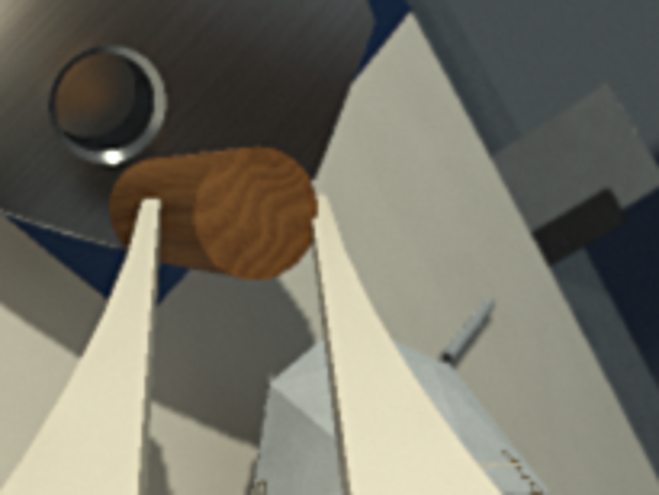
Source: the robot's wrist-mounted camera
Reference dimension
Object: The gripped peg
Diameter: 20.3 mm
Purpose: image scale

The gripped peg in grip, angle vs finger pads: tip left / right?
left
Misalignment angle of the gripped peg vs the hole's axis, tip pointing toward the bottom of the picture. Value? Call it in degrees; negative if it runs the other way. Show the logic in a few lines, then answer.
Tip at [159, 209]
30 mm back along its center line: [219, 212]
If it were straight, that would be at [219, 263]
The difference has a component of 47.8 px toward the top of the picture
At about 5.59 px/mm, that's 47.8 / 5.59 = 8.6 mm
Its rear end leans asin(8.6 / 30) = 17° that way, so its tip points toward the bottom of the picture
Answer: +17
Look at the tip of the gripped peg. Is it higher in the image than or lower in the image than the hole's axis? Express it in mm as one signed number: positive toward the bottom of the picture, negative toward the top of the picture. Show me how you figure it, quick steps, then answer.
Tip at [159, 209], hole at [108, 105]
Gap along the axis ≈ 11.6 mm
Pushed straight in, it lands at [141, 192]
Its miss has a component of 90.1 px toward the bottom of the picture
Scale that way ≈ 4.71 px/mm
Offset = 90.1 / 4.71 = 19.1 mm
Answer: +19.1
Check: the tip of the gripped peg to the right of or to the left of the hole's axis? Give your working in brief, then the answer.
Tip at [159, 209], hole at [108, 105]
Gap along the axis ≈ 11.6 mm
Pushed straight in, it lands at [141, 192]
Its miss has a component of 31.5 px right
Scale that way ≈ 4.77 px/mm
Offset = 31.5 / 4.77 = 6.6 mm
Answer: right
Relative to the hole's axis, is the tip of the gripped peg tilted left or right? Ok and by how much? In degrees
1° left
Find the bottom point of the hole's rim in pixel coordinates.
[109, 154]
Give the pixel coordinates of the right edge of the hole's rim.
[157, 101]
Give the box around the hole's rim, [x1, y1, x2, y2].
[57, 54, 157, 154]
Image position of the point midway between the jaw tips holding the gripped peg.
[234, 204]
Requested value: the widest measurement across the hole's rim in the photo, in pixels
103
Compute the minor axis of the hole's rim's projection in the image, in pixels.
98
